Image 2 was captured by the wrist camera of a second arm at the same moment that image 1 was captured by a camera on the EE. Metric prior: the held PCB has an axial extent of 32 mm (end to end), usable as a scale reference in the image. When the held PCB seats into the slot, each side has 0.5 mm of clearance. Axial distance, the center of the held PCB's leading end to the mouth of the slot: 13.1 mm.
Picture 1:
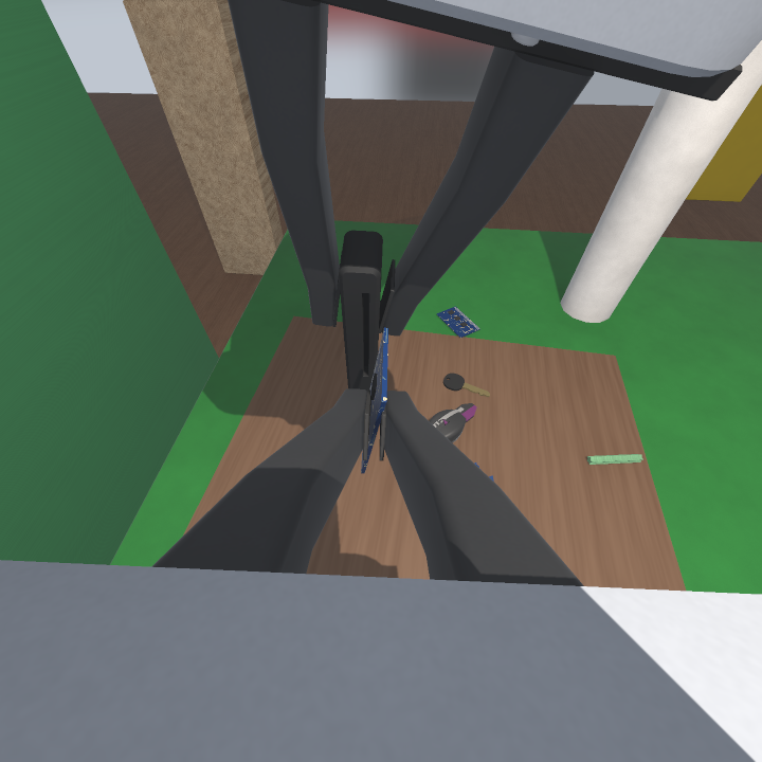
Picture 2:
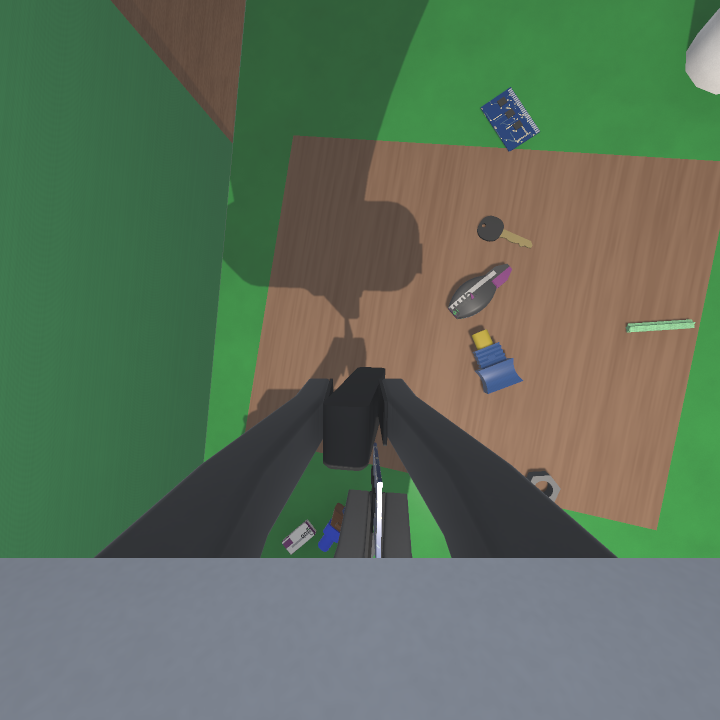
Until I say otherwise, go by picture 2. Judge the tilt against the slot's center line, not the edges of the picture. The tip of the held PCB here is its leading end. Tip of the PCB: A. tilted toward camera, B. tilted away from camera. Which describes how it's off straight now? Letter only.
B
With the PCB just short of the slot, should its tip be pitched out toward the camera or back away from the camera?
Out toward the camera
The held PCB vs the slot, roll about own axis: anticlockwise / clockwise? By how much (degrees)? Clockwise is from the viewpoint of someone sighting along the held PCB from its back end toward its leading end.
clockwise, 7°
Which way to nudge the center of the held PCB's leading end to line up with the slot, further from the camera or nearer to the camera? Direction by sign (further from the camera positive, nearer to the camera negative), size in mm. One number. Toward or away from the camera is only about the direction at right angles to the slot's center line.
-4.3
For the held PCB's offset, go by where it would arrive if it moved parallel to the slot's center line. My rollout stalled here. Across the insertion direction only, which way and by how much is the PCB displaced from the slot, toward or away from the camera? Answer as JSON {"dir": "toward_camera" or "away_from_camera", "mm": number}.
{"dir": "away_from_camera", "mm": 4.3}
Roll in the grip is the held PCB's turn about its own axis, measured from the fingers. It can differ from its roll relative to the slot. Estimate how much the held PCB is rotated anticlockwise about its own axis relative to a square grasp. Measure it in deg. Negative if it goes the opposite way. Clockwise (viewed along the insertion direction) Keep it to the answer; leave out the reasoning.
-7
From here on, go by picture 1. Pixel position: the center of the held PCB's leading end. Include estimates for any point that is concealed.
(375, 374)
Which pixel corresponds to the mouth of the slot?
(365, 341)
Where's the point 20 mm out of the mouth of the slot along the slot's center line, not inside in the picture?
(362, 381)
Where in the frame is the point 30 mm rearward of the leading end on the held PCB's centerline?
(371, 438)
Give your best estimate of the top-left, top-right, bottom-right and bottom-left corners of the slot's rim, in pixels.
(361, 293), (369, 293), (368, 376), (363, 376)
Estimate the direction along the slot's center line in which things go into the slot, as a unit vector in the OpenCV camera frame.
[0.05, -0.85, 0.52]
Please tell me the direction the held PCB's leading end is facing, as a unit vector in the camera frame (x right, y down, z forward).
[0.04, -0.79, 0.61]
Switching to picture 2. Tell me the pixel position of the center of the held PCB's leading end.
(377, 458)
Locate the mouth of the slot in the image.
(365, 432)
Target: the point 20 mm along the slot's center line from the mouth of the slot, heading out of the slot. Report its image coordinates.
(364, 478)
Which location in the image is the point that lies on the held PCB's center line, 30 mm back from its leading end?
(375, 528)
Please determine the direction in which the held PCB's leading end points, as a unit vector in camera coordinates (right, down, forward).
[0.02, -1.00, -0.04]
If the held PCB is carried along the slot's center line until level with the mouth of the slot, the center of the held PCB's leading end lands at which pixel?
(377, 429)
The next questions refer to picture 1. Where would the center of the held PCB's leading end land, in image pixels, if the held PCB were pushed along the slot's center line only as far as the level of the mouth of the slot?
(376, 348)
